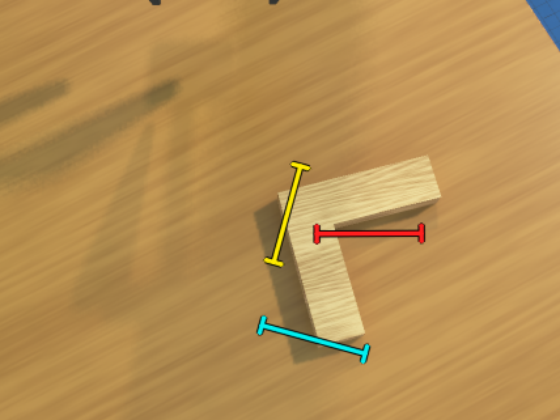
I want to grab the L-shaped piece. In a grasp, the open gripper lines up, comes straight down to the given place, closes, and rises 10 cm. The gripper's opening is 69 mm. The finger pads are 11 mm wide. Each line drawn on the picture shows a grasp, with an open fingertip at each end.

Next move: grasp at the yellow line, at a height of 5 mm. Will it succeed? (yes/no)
no
